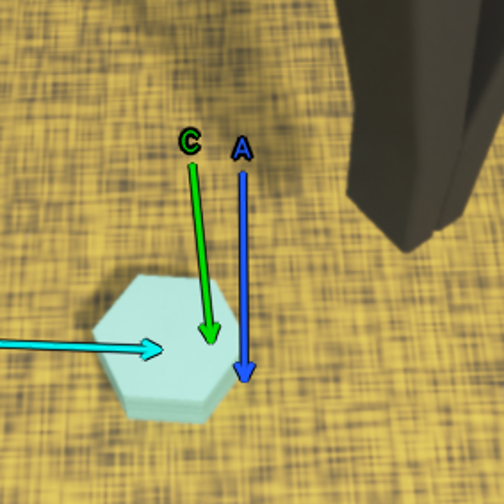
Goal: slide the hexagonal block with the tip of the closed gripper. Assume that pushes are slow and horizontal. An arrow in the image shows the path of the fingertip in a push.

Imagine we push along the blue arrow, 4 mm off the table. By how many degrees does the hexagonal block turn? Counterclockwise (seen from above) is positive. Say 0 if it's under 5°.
-51
